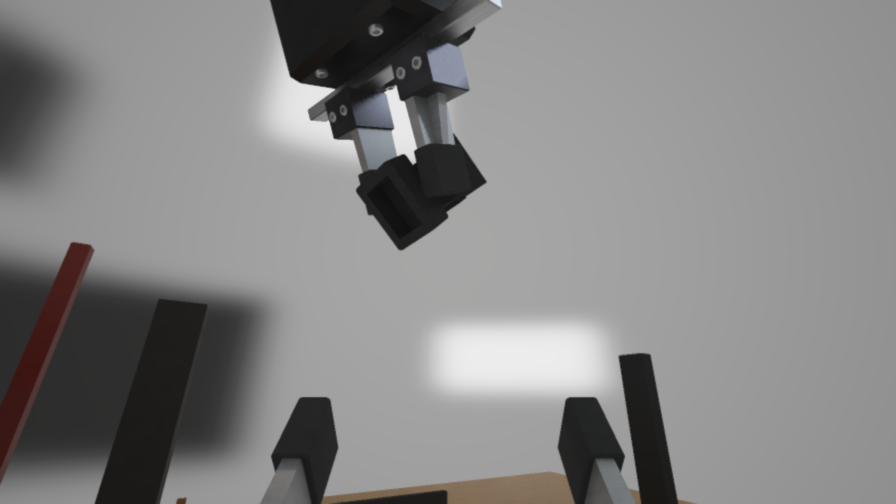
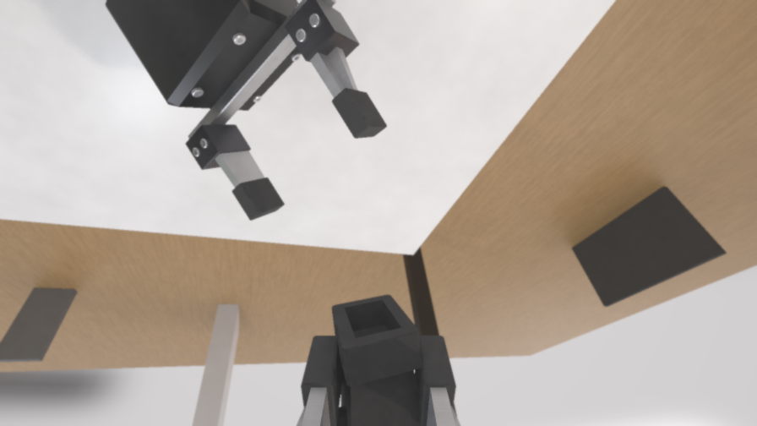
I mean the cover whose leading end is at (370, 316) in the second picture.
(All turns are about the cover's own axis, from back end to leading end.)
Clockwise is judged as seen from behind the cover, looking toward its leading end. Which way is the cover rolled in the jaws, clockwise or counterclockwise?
clockwise
